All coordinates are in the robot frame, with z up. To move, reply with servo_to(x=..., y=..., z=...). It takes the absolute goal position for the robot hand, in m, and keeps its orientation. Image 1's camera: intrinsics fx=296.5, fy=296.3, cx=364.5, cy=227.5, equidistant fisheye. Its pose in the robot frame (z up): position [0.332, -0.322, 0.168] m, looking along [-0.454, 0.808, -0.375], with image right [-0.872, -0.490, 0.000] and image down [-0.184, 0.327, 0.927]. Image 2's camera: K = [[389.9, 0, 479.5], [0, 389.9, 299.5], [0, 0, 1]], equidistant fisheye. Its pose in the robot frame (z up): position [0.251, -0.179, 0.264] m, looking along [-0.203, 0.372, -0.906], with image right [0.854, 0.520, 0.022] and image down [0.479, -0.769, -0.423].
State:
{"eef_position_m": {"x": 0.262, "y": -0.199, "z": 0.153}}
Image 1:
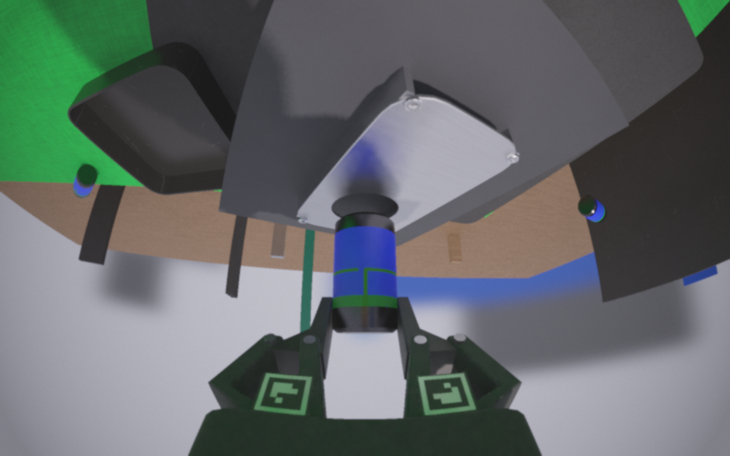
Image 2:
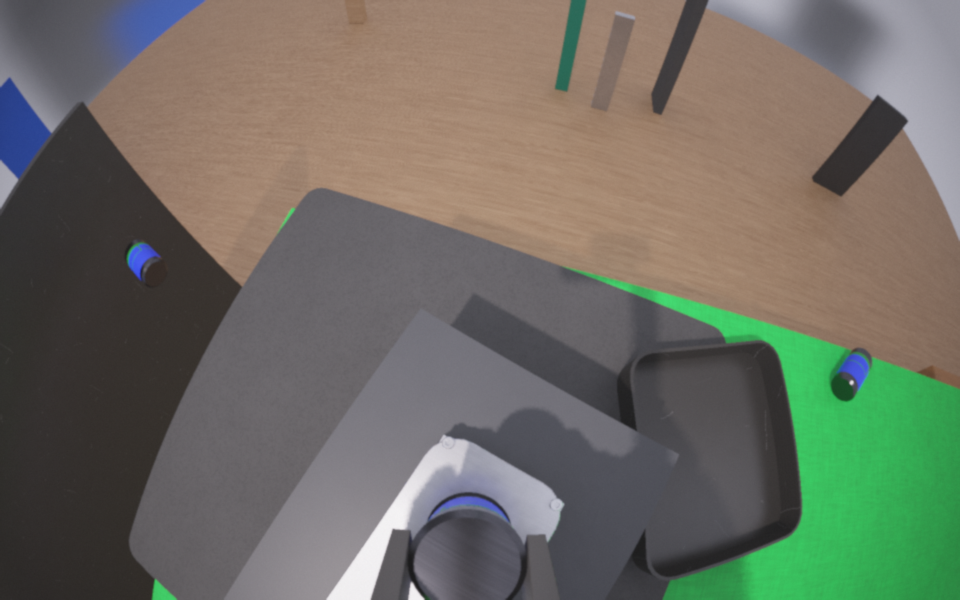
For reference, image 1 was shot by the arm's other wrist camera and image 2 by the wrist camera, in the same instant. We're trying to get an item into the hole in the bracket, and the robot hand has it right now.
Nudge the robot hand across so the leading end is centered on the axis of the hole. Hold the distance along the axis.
servo_to(x=0.263, y=-0.200, z=0.153)
